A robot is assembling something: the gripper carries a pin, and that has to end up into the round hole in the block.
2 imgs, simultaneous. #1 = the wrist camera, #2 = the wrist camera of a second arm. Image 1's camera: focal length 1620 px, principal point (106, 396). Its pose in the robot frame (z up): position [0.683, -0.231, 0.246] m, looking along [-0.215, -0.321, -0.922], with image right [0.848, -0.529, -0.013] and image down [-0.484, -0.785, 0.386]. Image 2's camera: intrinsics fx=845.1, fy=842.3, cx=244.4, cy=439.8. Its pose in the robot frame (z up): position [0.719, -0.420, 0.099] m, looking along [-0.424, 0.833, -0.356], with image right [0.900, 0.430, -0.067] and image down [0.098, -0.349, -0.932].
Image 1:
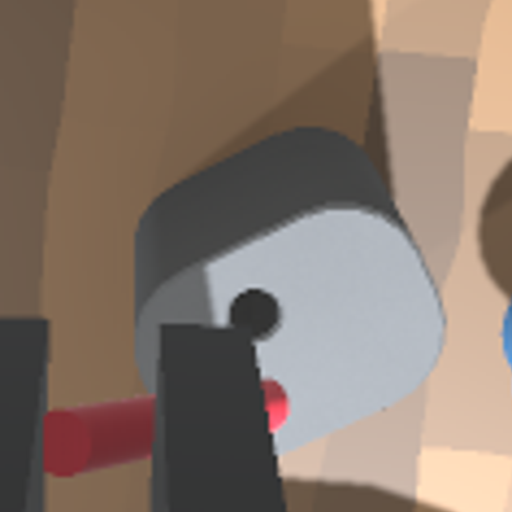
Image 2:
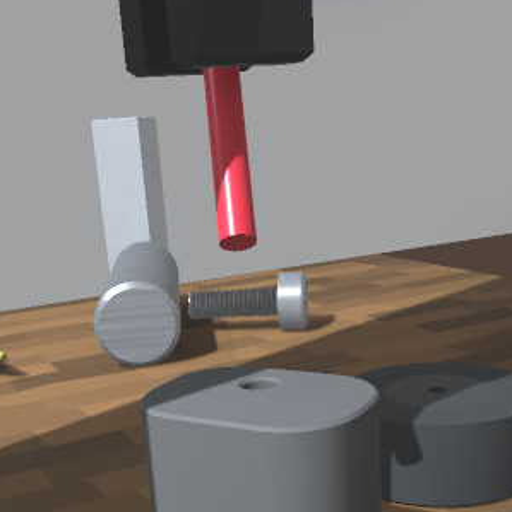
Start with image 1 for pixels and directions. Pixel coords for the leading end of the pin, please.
(264, 404)

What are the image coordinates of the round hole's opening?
(254, 314)

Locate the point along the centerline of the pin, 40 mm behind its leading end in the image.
(80, 439)

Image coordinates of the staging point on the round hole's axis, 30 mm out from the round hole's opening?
(274, 411)

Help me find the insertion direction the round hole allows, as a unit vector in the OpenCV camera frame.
[0.01, -0.39, 0.92]

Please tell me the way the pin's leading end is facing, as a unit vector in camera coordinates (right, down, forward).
[0.49, -0.07, 0.87]

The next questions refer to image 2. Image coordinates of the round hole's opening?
(259, 383)

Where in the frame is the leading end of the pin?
(238, 242)

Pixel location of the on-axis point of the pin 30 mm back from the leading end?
(221, 75)

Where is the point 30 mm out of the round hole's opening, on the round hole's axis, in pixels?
(247, 198)

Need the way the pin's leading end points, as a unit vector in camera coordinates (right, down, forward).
[0.09, 0.97, -0.22]

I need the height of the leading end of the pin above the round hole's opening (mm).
23 mm

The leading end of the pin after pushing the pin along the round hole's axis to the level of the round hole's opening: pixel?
(247, 385)

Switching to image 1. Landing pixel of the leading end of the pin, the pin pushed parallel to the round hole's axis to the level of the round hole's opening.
(249, 330)

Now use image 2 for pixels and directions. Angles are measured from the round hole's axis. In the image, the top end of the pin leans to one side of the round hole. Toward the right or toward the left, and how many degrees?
Toward the left, 2°

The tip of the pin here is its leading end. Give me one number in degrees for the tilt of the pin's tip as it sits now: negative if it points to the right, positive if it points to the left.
-2°

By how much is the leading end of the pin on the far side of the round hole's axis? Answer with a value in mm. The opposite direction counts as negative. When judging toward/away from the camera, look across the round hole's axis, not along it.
-1

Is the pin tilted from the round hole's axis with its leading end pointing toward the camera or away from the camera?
Toward

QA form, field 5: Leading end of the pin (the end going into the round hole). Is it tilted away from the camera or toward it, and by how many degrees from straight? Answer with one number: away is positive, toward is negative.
-34°

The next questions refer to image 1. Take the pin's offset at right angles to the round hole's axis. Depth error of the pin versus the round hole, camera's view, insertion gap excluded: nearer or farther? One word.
farther
